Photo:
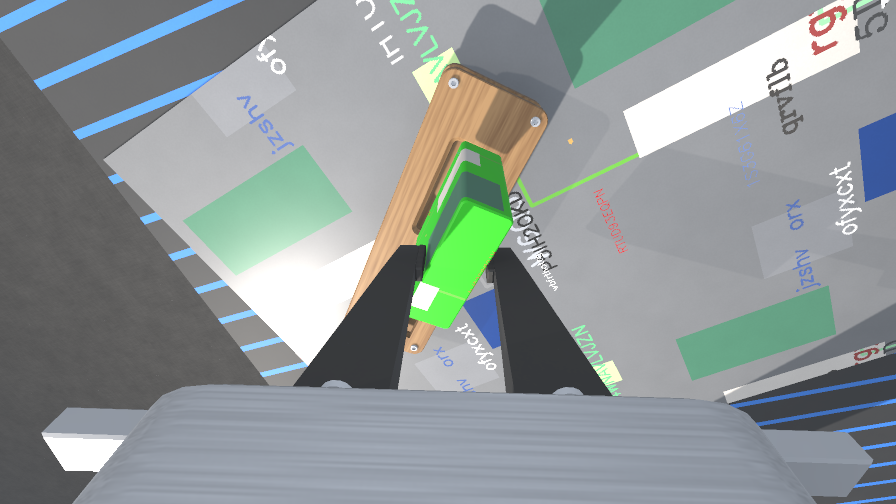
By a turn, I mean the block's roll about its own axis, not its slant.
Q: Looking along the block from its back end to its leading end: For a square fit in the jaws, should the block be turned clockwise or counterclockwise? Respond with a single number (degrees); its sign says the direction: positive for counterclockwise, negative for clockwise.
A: +23

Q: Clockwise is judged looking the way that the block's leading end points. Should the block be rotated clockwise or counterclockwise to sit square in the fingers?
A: counterclockwise
